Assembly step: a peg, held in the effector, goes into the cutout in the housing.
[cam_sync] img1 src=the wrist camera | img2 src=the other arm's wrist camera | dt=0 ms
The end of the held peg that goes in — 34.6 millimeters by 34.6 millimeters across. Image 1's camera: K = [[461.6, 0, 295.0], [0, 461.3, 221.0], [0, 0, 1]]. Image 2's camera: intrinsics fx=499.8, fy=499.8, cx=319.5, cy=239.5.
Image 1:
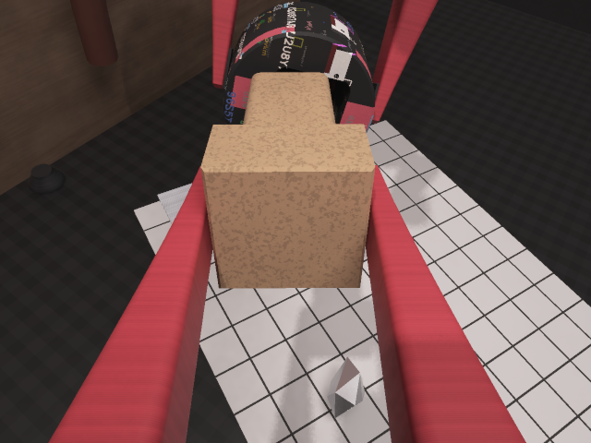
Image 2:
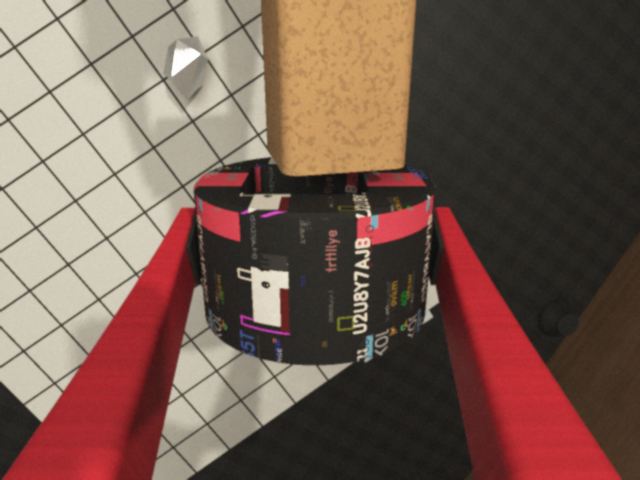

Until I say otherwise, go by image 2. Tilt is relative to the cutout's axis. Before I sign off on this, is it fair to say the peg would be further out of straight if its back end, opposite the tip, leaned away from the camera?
No
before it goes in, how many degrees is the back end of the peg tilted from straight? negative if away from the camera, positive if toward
+3°
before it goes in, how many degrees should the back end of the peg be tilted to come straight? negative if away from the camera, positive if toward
-3°
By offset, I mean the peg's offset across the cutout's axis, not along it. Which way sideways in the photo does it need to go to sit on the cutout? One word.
left
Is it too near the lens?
Yes
